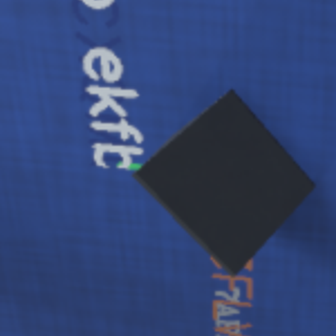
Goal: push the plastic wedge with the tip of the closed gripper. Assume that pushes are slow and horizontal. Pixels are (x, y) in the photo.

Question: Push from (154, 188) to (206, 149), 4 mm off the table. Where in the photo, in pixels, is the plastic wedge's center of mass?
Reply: (227, 180)

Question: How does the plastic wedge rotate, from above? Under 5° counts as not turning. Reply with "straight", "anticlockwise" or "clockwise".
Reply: clockwise
